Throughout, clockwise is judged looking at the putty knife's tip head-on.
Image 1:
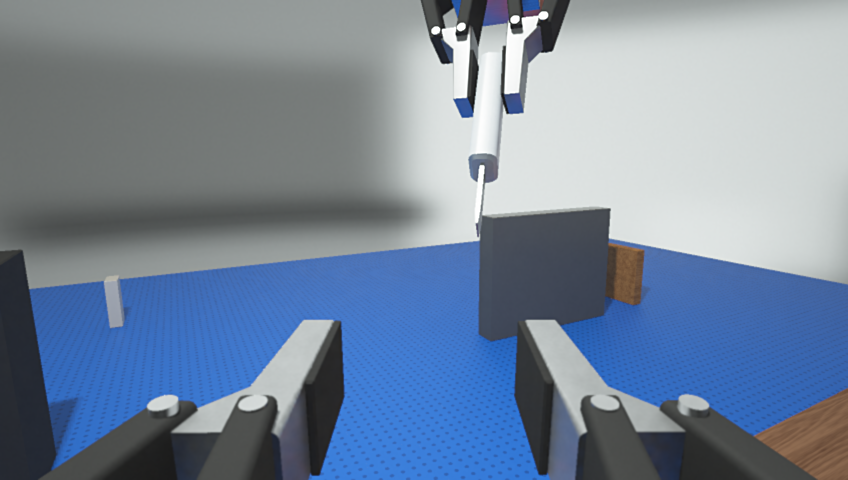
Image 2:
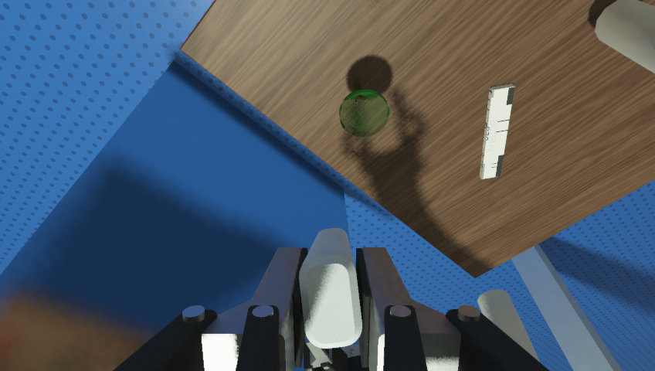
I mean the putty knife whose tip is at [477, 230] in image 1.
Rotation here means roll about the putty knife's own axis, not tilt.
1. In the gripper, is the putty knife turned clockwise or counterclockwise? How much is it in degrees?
7° clockwise
